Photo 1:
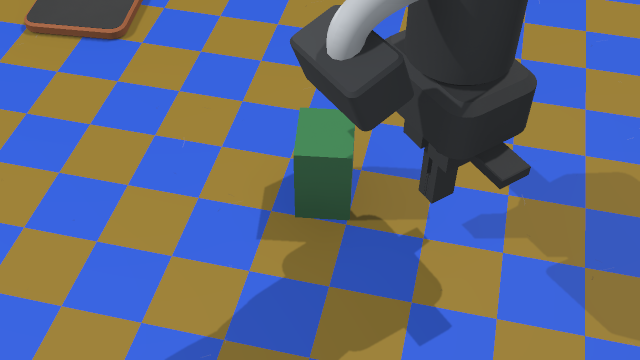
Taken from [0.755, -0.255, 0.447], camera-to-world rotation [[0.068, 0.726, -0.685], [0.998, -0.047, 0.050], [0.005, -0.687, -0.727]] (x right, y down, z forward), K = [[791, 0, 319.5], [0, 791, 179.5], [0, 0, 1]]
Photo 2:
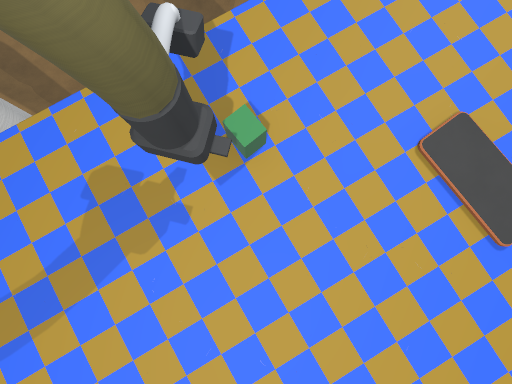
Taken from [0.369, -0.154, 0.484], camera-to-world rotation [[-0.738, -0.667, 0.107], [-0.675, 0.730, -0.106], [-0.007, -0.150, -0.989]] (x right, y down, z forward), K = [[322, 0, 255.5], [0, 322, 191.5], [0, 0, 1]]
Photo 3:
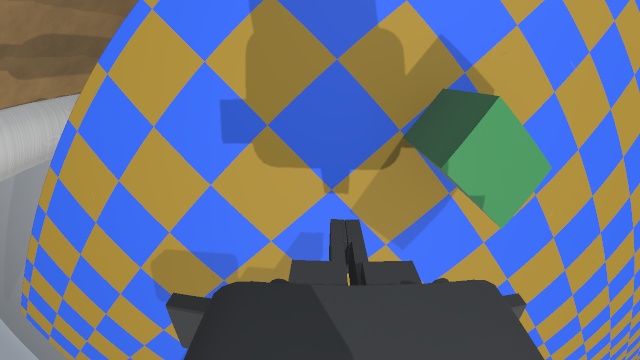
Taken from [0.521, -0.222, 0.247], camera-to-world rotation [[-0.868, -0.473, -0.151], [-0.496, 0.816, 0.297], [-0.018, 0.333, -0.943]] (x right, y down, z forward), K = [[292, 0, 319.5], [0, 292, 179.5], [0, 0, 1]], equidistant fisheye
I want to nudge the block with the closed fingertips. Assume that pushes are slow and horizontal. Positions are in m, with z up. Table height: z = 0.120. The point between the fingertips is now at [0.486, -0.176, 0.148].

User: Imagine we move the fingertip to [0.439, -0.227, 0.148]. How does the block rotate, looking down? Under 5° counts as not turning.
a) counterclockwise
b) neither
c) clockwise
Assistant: a

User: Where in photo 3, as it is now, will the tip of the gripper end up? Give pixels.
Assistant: [502, 184]

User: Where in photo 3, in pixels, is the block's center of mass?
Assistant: [472, 150]

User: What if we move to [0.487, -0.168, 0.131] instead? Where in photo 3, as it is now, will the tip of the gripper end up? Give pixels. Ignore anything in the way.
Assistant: [331, 229]

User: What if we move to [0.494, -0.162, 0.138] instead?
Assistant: [309, 239]
